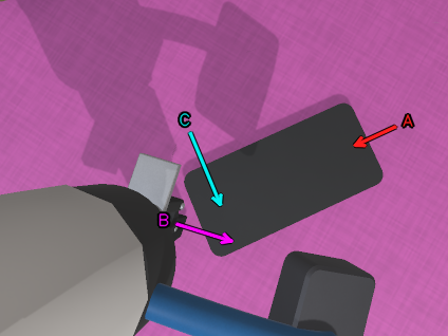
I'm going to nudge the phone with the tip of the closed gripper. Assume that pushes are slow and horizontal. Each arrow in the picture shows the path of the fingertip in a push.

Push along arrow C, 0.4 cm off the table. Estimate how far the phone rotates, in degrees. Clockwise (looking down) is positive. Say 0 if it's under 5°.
-24
